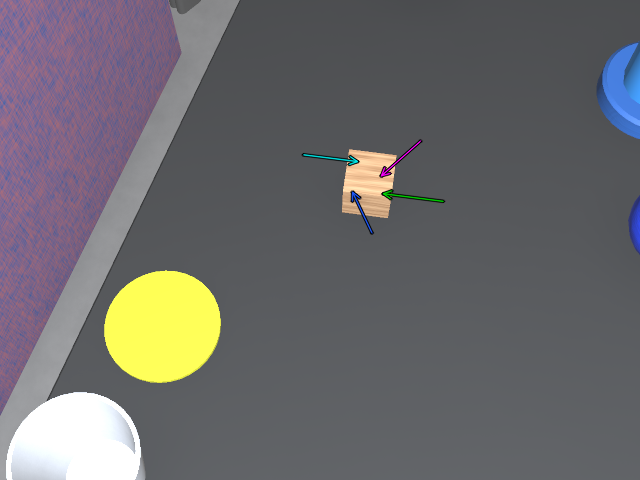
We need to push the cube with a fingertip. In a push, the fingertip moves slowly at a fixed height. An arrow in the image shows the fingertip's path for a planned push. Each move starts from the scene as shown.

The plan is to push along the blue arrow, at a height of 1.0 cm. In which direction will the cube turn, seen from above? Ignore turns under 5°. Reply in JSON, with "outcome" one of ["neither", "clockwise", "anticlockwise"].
{"outcome": "clockwise"}

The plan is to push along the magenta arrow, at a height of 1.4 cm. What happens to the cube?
It slides, and turns clockwise by about 5° (seen from above).
